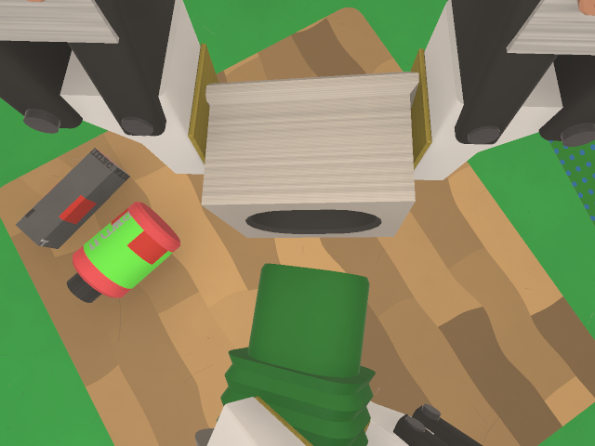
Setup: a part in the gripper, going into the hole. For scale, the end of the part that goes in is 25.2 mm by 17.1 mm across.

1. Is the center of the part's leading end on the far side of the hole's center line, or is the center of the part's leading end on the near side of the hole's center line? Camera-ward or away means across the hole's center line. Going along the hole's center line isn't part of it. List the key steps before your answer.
Tip at (314, 270), hole at (313, 223)
Gap along the axis ≈ 10.3 mm
Pushed straight in, it lands at (315, 226)
Its miss has a component of 3.3 px to the far side
Scale that way ≈ 1.02 px/mm
Offset = 3.3 / 1.02 = 3.2 mm
So: far side
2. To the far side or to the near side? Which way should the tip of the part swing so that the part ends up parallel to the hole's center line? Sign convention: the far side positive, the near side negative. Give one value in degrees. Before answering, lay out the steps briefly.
If it were straight, the part would be seen about 84° from end-on
It's seen about 87° from end-on
Its rear end leans 87 - 84 = 3° to the far side, so its tip points to the near side
So: 3
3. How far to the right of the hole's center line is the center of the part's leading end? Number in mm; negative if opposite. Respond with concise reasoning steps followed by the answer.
Tip at (314, 270), hole at (313, 223)
Gap along the axis ≈ 10.3 mm
Pushed straight in, it lands at (315, 226)
Its miss has a component of 2.5 px right
Scale that way ≈ 4.36 px/mm
Offset = 2.5 / 4.36 = 0.6 mm
So: 0.6
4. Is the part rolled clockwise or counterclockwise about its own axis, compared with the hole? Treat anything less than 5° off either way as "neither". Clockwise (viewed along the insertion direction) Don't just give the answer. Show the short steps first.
Across its tip, its midline runs from (270, 265) to (365, 277)
Matched to the hole, that would run from (264, 263) to (367, 278)
So it's rolled about 17° counterclockwise
So: counterclockwise
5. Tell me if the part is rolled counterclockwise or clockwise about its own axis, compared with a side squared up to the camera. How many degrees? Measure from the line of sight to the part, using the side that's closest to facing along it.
counterclockwise, 23°
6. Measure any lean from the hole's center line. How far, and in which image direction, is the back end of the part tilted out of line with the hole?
7° to the left
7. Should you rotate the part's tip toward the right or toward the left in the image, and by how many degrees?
Toward the left, 7°
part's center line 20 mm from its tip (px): (302, 361)
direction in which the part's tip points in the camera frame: [0.14, -0.98, 0.16]
